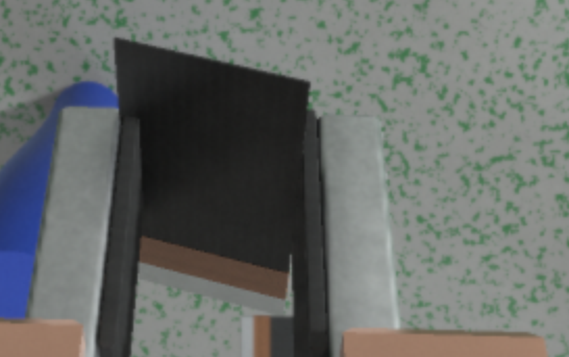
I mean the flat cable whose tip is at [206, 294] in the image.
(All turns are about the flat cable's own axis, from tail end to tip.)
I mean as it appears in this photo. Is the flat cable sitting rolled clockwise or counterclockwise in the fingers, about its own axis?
clockwise
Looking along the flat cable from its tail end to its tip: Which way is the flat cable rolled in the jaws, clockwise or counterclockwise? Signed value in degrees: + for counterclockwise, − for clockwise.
-14
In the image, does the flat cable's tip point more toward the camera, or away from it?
away
